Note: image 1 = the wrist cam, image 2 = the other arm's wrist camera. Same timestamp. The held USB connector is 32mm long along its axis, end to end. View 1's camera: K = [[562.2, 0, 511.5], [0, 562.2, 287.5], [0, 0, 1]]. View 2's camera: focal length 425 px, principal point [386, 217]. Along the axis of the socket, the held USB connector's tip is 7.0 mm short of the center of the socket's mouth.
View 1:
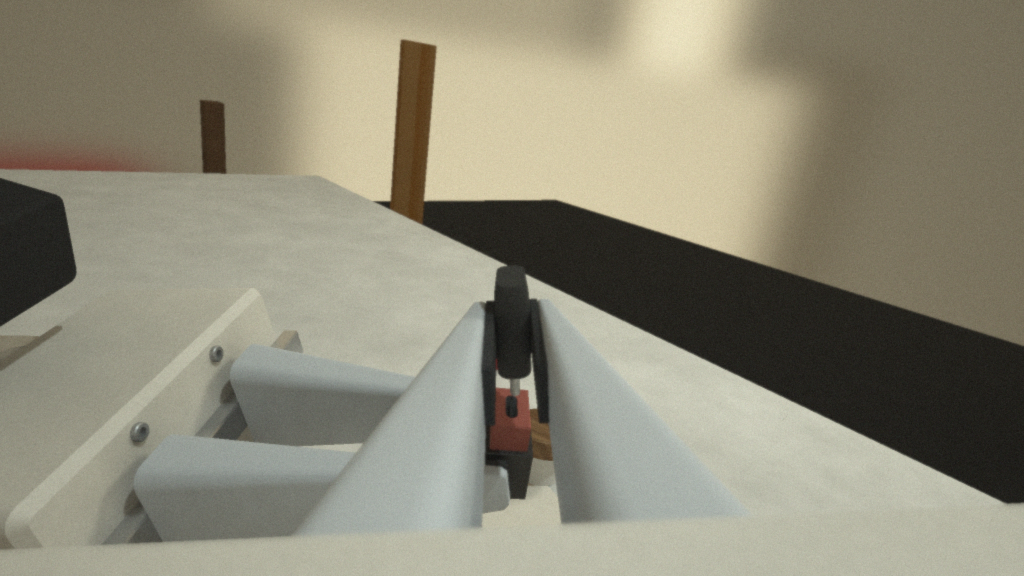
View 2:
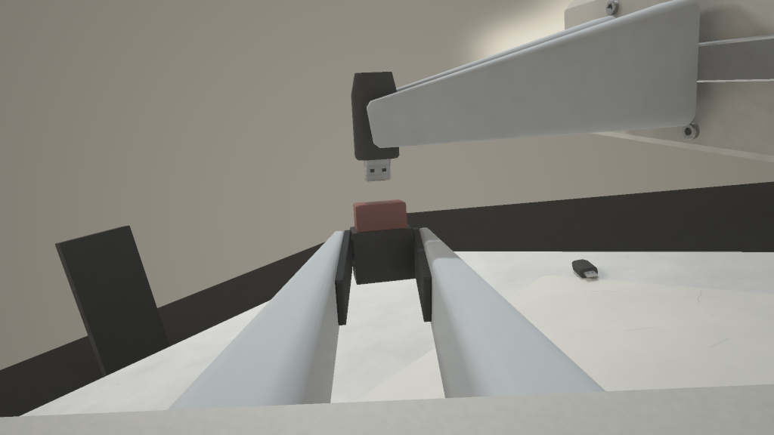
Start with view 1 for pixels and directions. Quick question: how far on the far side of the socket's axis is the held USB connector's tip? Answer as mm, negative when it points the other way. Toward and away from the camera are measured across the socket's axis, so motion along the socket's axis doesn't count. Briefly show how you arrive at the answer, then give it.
View 1: tip at [514, 386], socket at [511, 406]
View 2: tip at [378, 180], socket at [378, 202]
Let g be the gap along the axis, d the offset away from view 1's camera, and s the offset to the right in view 1
s ≈ 0.1 mm
In view 1 it looks 5.2 mm out along the axis: 0.77 g + 0.64 d = 5.2
In view 2 it looks 0.3 mm across the axis (right is positive): -1.0 d - 0.01 s = 0.3
Solving: g = 7.0 mm, d = -0.3 mm
=> -0.3

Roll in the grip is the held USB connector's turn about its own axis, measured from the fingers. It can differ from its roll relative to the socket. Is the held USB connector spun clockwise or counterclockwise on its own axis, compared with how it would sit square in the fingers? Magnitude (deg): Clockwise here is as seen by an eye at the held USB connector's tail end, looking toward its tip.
0°

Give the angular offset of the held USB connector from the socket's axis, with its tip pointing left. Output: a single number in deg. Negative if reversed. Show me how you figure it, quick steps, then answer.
Tip at [514, 386]
30 mm back along its center line: [511, 282]
If it were straight, that would be at [530, 283]
The difference has a component of 19.4 px left
At about 4.33 px/mm, that's 19.4 / 4.33 = 4.5 mm
Its tail end leans asin(4.5 / 30) = 9° that way, so its tip points right
=> -9
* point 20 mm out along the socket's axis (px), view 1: [521, 343]
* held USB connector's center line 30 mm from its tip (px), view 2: [373, 79]
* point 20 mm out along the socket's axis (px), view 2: [374, 137]
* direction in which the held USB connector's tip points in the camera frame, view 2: [0.04, 0.96, 0.29]
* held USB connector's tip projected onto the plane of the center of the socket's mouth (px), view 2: [379, 202]
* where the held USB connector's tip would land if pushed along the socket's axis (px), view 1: [511, 407]
